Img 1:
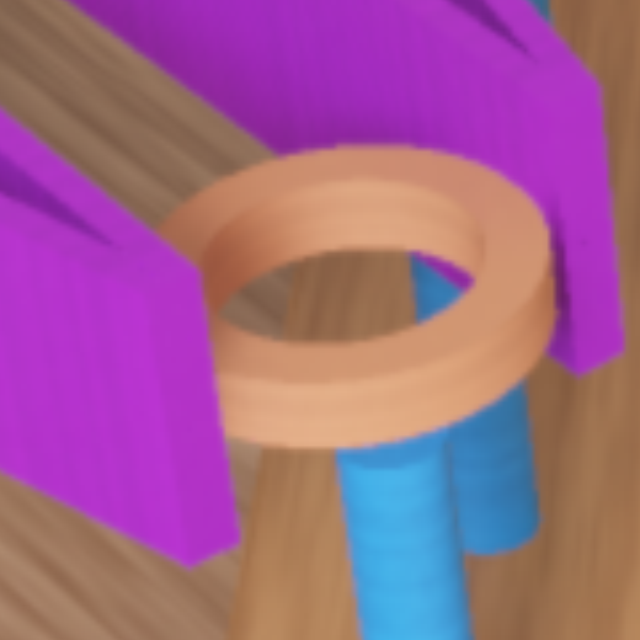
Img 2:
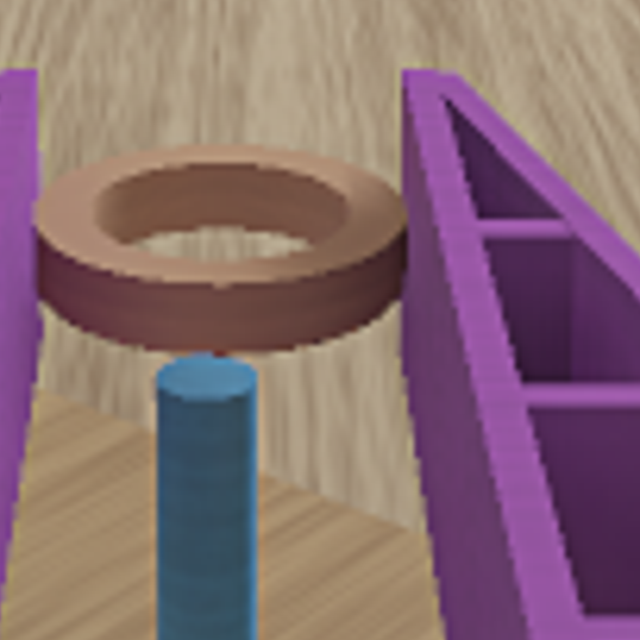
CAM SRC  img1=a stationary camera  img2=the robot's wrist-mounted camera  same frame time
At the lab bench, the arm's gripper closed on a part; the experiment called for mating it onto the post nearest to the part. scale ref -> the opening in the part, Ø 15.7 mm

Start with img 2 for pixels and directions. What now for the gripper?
It's lined up and straight, so guide it straight on.
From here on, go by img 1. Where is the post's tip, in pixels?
(390, 435)
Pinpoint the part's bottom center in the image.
(351, 328)
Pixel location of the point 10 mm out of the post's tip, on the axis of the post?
(371, 287)
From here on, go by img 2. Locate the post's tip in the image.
(206, 376)
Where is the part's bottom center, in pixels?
(220, 278)
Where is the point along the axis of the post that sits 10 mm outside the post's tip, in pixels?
(206, 224)
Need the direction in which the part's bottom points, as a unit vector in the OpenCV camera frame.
[0.00, 0.97, 0.25]
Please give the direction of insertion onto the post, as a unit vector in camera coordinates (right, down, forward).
[0.00, 0.97, 0.25]
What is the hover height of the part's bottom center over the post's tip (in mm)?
7 mm
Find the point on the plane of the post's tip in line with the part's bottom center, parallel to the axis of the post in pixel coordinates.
(220, 385)
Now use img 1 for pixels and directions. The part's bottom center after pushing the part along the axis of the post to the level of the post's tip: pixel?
(365, 431)
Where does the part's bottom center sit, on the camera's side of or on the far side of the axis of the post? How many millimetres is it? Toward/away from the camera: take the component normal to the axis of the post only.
Far side, 1 mm
